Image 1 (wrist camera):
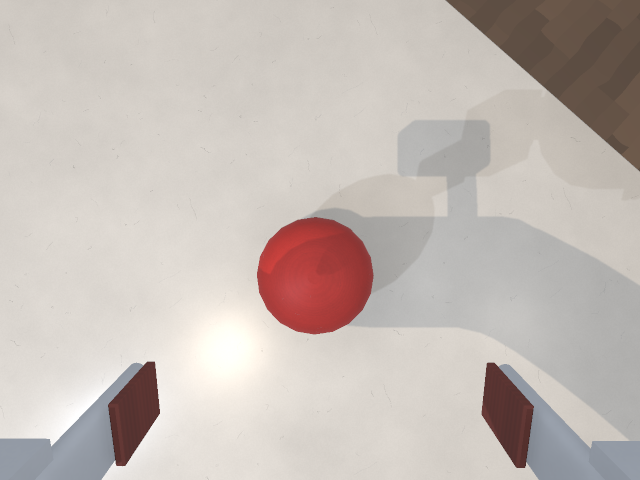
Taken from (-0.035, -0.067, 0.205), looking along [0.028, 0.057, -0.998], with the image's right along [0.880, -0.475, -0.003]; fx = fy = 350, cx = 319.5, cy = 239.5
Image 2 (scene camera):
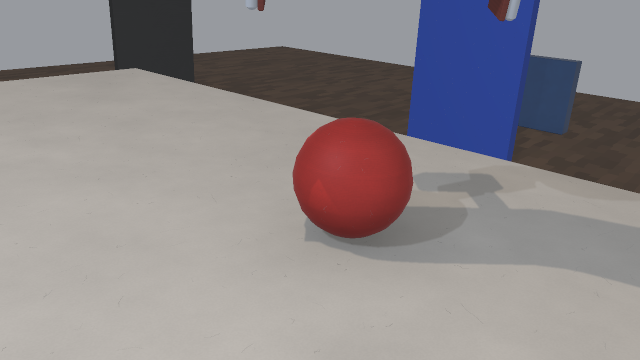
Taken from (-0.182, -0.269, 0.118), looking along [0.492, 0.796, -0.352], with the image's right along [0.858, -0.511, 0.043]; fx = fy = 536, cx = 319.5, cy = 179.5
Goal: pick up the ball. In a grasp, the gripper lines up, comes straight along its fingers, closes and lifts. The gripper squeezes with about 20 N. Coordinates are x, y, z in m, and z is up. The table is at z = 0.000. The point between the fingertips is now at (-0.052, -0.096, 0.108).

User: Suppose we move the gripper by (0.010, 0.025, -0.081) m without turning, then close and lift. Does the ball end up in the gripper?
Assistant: Yes.
